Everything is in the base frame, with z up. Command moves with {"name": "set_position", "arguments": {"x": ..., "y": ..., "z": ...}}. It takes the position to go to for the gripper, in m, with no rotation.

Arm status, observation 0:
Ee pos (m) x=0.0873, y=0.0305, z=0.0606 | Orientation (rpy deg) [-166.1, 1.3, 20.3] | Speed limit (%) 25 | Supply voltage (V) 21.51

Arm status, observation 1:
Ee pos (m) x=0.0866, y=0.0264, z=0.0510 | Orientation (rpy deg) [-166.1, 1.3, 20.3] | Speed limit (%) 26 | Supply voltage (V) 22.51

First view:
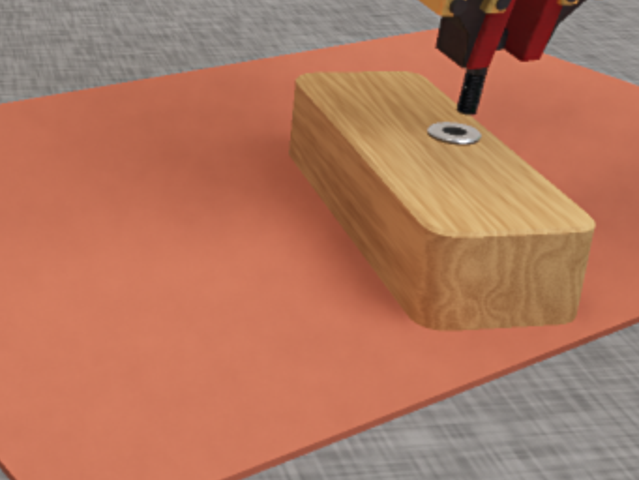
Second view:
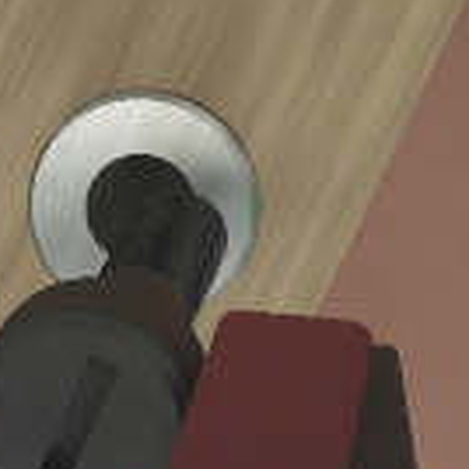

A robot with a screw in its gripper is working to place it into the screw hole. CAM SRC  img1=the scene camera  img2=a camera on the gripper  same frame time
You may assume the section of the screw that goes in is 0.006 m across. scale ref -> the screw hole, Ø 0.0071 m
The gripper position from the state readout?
x=0.0866, y=0.0264, z=0.0510

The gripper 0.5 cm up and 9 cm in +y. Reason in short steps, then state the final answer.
Now at x=0.0866, y=0.0264, z=0.0510
Move by x=0.0000, y=0.0900, z=0.0050
x: 0.0866 + 0.0000 = 0.0866
y: 0.0264 + 0.0900 = 0.1164
z: 0.0510 + 0.0050 = 0.0560
Final answer: {"name": "set_position", "arguments": {"x": 0.0866, "y": 0.1164, "z": 0.0560}}

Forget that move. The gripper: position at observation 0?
x=0.0873, y=0.0305, z=0.0606
